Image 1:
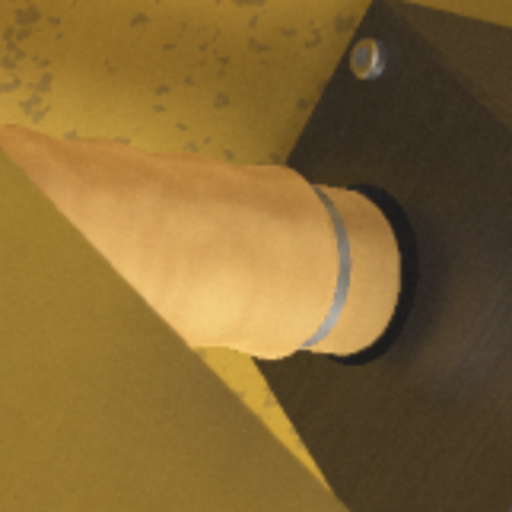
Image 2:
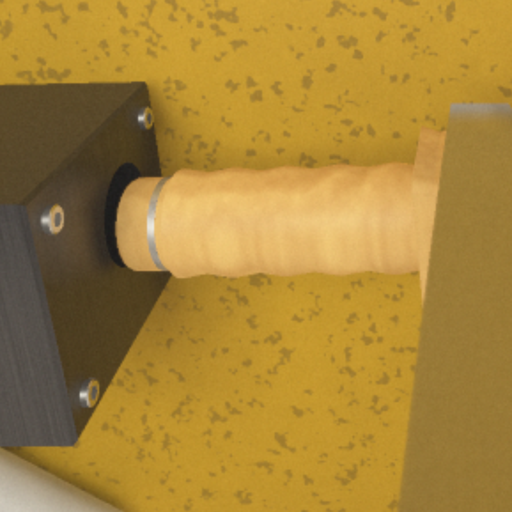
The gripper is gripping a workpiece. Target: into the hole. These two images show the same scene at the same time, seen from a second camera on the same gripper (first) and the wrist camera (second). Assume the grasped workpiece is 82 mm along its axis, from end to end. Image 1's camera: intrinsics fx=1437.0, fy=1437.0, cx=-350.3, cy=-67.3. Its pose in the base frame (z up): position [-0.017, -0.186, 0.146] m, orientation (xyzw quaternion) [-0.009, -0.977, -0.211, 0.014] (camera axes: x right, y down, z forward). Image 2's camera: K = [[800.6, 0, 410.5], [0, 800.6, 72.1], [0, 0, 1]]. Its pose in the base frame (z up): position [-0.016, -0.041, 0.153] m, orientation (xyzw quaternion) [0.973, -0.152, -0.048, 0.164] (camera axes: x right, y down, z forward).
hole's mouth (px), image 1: (354, 273)
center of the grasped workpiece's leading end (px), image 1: (346, 271)
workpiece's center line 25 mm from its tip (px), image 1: (121, 239)
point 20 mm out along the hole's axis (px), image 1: (178, 234)
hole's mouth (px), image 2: (126, 214)
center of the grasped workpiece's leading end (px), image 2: (137, 224)
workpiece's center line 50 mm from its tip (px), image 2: (414, 217)
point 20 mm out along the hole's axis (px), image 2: (235, 212)
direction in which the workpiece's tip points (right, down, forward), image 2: [-0.99, 0.05, 0.12]
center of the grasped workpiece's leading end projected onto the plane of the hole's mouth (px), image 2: (123, 224)
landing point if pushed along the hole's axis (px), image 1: (367, 276)

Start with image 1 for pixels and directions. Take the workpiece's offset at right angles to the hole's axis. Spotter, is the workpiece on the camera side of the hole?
Yes

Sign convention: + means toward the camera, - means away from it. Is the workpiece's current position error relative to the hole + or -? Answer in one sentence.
The error is +.

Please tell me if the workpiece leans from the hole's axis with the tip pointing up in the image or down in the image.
up

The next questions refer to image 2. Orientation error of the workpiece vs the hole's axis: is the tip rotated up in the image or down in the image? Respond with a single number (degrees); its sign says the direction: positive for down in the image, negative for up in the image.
1
